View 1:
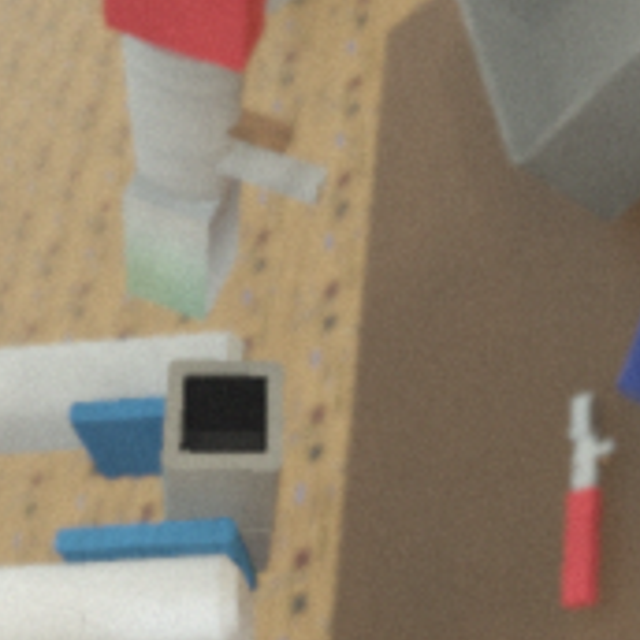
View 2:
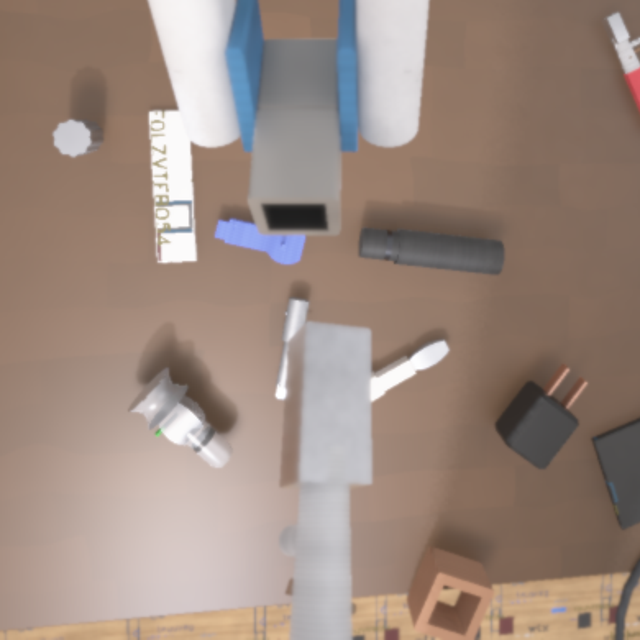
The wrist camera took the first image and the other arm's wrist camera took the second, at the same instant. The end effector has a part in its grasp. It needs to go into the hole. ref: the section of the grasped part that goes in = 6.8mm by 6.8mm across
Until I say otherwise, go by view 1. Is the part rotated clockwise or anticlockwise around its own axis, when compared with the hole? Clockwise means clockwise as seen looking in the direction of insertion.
Clockwise
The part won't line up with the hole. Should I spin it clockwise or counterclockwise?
Spin it 21° counterclockwise.
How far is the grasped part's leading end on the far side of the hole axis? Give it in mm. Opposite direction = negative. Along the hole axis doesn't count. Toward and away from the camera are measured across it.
4.6
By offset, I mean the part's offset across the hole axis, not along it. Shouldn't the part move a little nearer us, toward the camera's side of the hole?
Yes
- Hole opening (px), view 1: (224,413)
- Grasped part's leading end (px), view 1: (183,275)
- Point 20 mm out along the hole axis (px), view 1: (230,294)
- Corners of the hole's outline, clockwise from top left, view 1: (183,373), (268,375), (266,454), (178,452)
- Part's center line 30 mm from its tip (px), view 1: (184,37)
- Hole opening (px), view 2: (296,217)
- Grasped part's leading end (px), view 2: (328,333)
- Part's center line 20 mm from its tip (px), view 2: (322,556)
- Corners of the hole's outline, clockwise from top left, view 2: (260,203), (325,203), (328,230), (268,230)
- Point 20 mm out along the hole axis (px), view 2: (286,389)
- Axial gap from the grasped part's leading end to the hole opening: 15.2 mm
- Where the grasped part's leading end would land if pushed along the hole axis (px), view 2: (332,202)
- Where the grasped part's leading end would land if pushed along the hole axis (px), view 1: (182,365)
